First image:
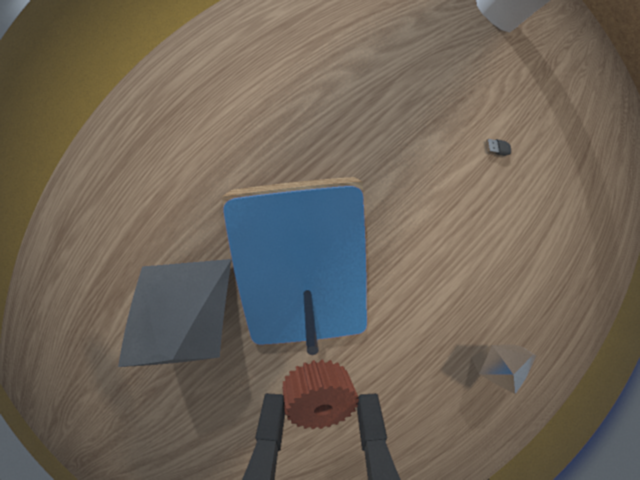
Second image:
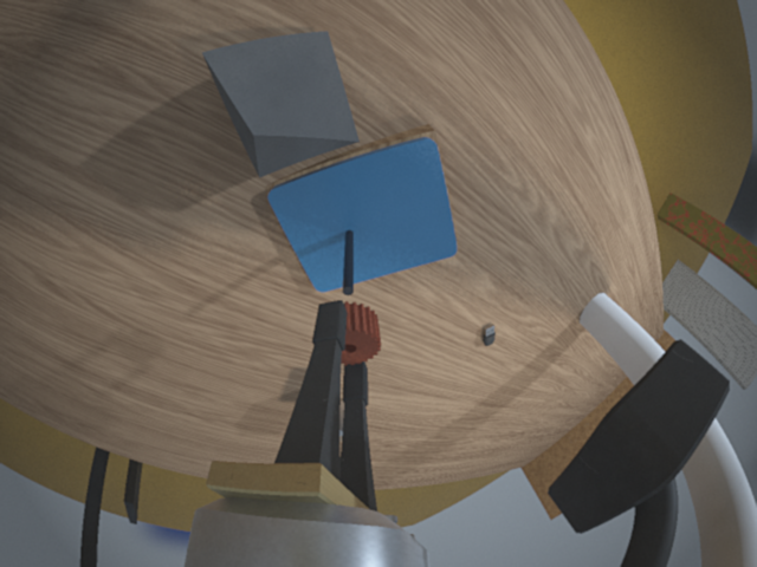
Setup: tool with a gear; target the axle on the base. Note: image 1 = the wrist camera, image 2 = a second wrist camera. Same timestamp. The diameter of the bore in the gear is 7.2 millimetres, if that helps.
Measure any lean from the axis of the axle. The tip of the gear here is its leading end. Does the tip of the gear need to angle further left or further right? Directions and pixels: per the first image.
Further right
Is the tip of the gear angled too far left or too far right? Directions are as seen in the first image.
Too far left
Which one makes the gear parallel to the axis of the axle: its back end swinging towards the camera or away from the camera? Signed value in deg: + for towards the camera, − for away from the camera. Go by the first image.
0
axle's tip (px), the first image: [312, 350]
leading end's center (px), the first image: [316, 383]
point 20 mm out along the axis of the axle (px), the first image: [315, 380]
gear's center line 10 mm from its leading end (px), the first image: [320, 401]
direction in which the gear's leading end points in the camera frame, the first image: [-0.20, -0.26, 0.94]
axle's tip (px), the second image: [348, 291]
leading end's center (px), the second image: [347, 322]
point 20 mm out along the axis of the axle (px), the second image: [347, 319]
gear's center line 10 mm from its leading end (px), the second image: [348, 340]
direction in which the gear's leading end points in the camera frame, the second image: [-0.10, -0.70, 0.70]
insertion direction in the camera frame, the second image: [-0.07, -0.62, 0.78]
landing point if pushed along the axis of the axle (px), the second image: [347, 291]
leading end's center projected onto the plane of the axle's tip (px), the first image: [312, 351]
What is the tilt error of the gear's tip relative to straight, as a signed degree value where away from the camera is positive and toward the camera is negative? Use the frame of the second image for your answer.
-6°
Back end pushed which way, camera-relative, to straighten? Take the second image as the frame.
Toward the camera.
